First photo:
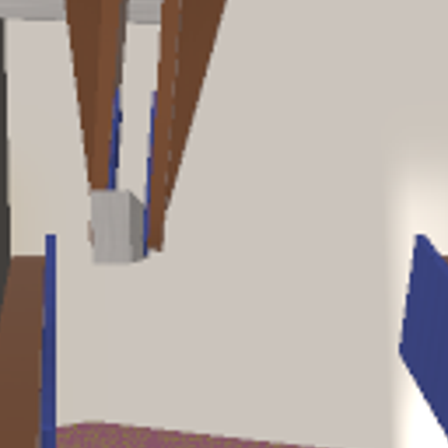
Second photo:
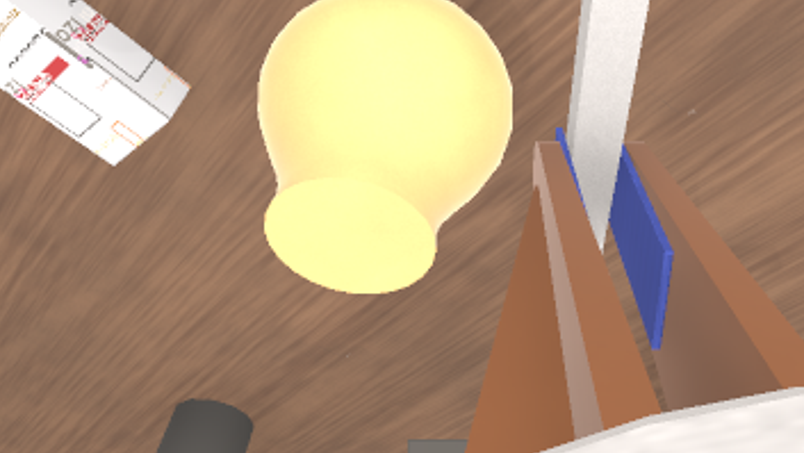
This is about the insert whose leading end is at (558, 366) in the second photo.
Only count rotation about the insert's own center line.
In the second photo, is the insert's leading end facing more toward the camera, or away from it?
away

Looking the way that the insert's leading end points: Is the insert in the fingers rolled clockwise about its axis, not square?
yes
